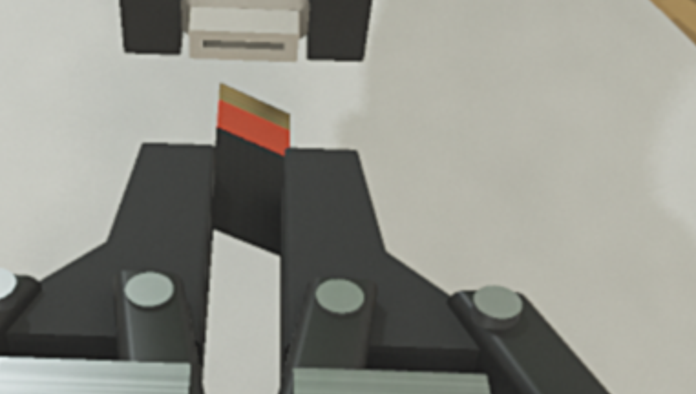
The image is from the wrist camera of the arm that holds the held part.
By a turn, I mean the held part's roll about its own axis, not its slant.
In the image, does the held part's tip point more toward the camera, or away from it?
away

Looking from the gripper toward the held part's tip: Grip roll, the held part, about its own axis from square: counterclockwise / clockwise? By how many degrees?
26 deg clockwise
